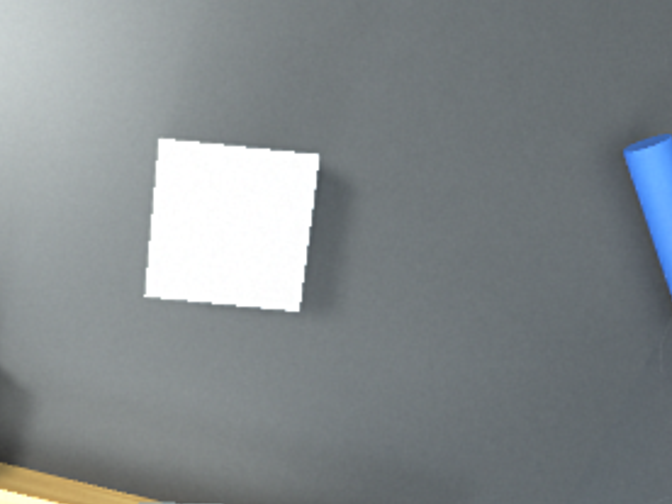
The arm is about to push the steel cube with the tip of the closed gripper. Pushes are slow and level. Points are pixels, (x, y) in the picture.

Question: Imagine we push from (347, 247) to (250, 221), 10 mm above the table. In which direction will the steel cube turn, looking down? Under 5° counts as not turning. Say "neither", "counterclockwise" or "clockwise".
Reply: neither
